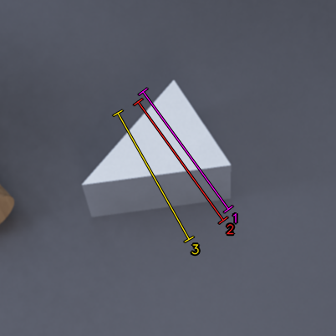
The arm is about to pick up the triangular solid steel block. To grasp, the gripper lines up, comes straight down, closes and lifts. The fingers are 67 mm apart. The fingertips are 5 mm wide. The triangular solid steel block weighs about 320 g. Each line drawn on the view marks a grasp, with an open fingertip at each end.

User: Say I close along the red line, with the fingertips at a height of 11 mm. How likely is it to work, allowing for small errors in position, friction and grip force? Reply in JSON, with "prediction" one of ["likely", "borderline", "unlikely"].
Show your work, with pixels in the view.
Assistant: Open fingertips: [138, 102] and [223, 220]
Way in: clear.
The fingers overlap it by 22 mm from their tips.
Width at the pads: 39 mm
Once gripped, the pads press on it about 25° from head-on.
Weight: about 320 g
Center of mass: [164, 160], 7 mm horizontally from the middle of where it's gripped
The pads can hold that.
Answer: {"prediction": "likely"}
